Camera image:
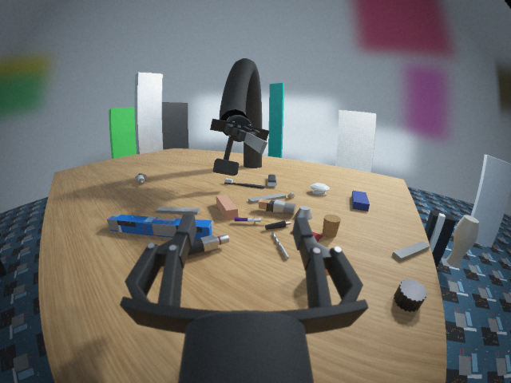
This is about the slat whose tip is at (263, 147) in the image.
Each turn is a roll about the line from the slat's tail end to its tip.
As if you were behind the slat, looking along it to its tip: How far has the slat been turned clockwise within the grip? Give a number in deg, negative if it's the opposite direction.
-10
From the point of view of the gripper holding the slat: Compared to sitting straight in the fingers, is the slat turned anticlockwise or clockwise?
Anticlockwise
